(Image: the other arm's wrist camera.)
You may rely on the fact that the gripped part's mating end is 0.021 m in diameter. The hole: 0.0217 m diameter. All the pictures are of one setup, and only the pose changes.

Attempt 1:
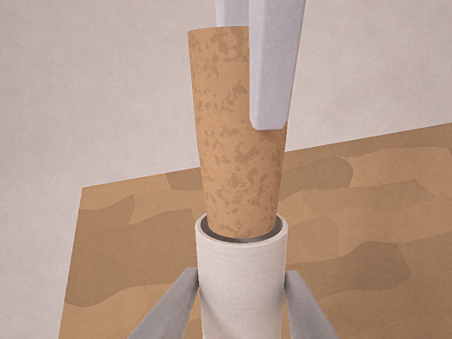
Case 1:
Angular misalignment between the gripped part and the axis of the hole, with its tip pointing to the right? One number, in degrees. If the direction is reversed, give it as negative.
0
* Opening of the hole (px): (241, 222)

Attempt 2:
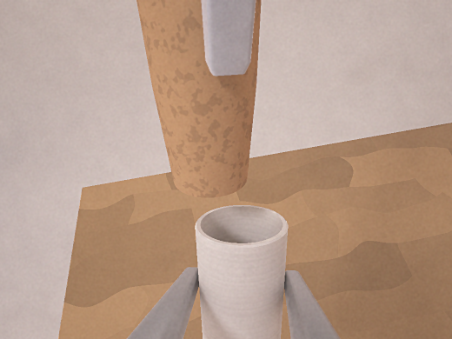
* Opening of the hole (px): (241, 222)

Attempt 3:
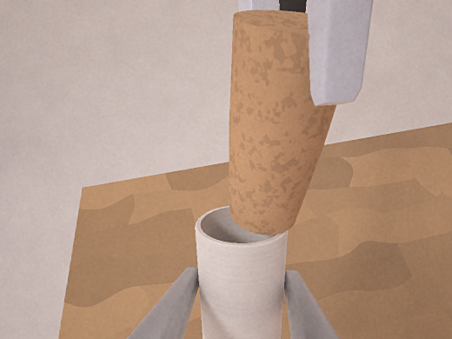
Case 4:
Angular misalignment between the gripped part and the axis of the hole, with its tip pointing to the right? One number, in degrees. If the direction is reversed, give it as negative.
-6
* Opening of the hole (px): (241, 222)

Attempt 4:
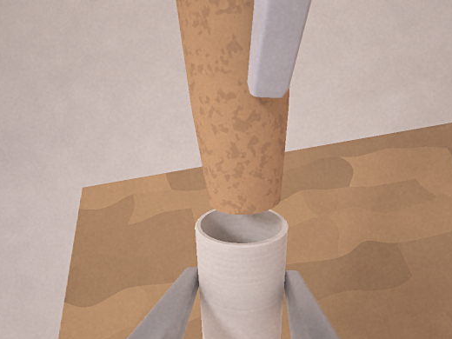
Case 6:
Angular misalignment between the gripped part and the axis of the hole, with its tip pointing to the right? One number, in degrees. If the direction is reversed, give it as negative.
3
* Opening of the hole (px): (241, 222)

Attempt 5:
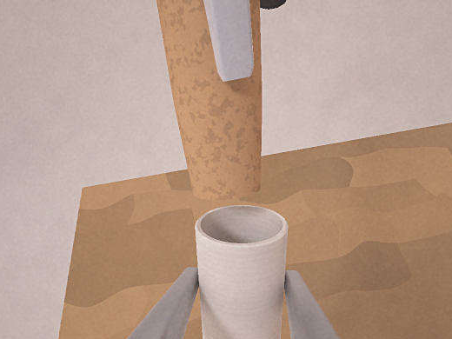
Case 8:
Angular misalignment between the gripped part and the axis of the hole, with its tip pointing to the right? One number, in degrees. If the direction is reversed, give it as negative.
4
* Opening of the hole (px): (241, 222)

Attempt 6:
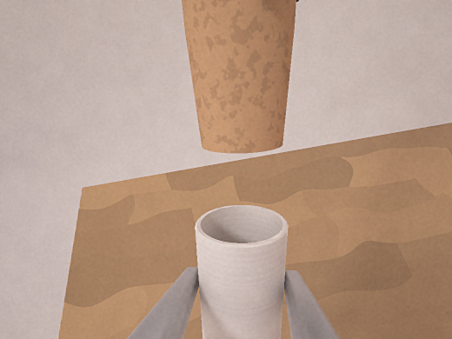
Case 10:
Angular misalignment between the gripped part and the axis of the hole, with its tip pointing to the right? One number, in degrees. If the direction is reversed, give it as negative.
1
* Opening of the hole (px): (241, 222)

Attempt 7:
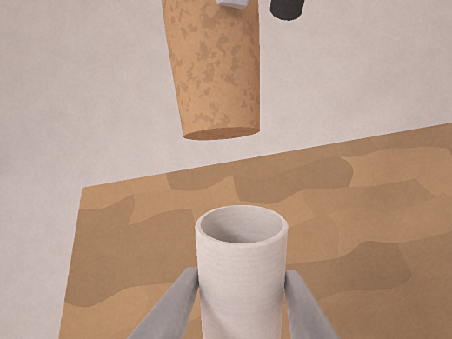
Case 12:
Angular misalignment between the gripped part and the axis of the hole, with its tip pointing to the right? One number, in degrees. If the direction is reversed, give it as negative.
4
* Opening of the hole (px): (241, 222)

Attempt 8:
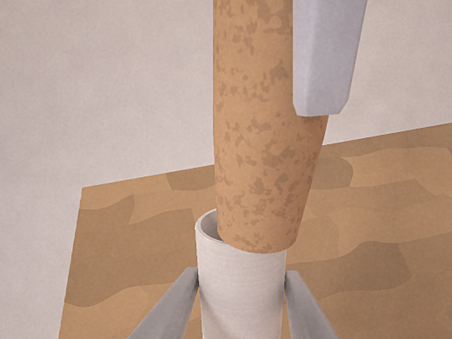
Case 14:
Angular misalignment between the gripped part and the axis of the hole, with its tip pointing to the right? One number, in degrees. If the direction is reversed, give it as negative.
-4
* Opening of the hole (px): (241, 222)
